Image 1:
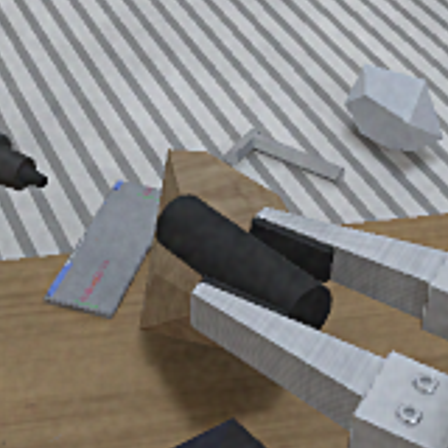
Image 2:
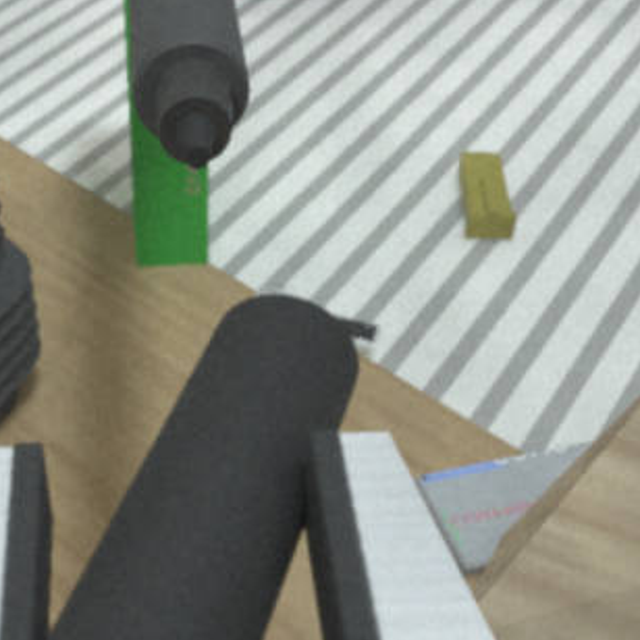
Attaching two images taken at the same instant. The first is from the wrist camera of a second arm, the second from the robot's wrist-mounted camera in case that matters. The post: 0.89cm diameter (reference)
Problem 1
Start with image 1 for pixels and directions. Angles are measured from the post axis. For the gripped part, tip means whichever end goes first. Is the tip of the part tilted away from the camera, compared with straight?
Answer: Yes
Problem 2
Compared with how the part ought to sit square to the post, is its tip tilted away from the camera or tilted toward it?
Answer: Away from the camera
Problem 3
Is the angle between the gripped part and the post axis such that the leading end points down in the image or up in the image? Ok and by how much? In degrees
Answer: Up, 11°
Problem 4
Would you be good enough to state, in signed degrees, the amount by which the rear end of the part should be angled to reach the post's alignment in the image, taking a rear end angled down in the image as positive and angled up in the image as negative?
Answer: -11°
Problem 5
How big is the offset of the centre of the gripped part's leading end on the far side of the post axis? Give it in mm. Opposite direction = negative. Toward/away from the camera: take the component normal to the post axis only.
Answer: 5.1
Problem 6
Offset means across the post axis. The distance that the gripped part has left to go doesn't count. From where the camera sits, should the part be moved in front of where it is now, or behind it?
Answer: in front
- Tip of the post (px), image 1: [44, 182]
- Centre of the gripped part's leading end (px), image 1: [178, 220]
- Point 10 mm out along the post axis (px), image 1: [81, 197]
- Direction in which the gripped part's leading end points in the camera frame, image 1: [-0.66, -0.37, 0.65]
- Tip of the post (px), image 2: [198, 157]
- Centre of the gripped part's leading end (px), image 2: [285, 357]
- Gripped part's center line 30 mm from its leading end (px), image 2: [176, 598]
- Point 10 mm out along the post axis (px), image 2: [203, 210]
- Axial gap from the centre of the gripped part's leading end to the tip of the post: 31.2 mm
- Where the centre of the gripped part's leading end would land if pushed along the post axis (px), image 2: [253, 167]
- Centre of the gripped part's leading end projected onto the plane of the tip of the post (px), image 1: [60, 173]
